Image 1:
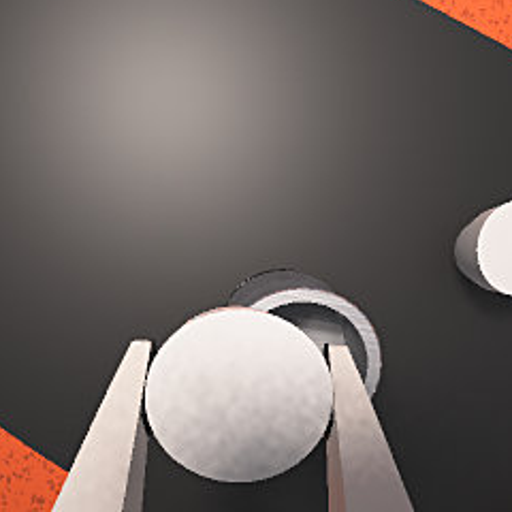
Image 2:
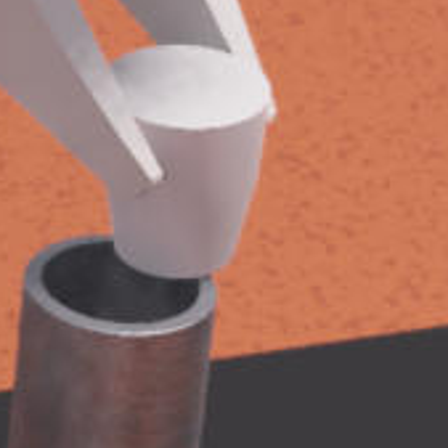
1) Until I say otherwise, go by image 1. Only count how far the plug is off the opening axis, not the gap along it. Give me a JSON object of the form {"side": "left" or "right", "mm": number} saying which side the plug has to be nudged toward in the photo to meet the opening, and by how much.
{"side": "right", "mm": 14.7}
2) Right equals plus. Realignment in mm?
14.7 mm
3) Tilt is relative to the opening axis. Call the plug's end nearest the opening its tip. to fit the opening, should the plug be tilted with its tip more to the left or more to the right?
right
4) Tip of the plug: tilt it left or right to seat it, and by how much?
Right by 3°
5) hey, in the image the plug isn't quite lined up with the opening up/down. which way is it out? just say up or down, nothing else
up
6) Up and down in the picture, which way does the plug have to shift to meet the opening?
Down
